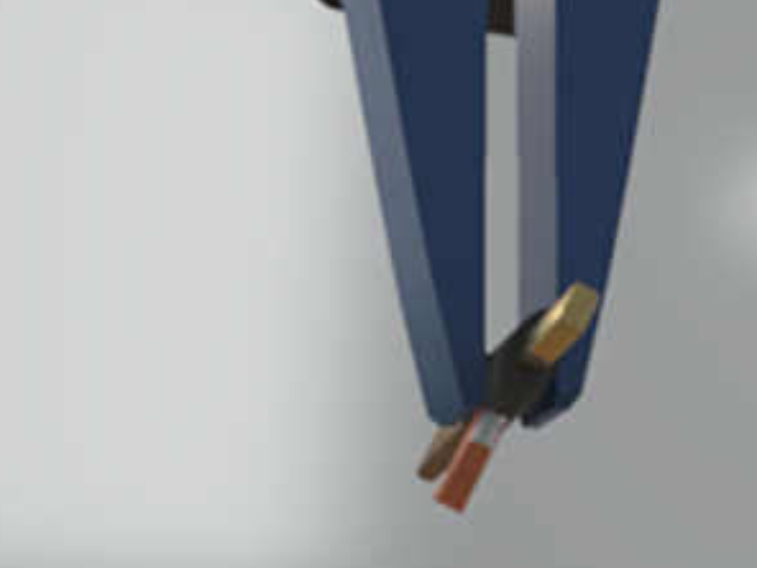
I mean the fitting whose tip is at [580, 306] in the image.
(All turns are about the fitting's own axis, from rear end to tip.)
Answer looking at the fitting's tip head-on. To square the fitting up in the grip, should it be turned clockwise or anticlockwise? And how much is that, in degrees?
27° anticlockwise
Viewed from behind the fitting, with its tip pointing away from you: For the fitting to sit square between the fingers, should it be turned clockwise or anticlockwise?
clockwise
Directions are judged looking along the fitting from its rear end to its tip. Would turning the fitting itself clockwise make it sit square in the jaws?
yes
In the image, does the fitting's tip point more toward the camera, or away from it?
toward
